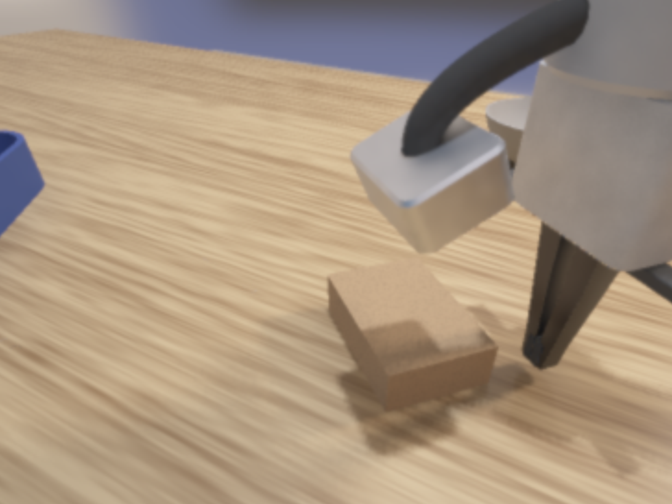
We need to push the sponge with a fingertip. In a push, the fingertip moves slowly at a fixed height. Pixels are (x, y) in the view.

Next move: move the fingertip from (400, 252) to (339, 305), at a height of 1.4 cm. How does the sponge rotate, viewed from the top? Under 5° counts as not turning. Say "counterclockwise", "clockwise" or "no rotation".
counterclockwise
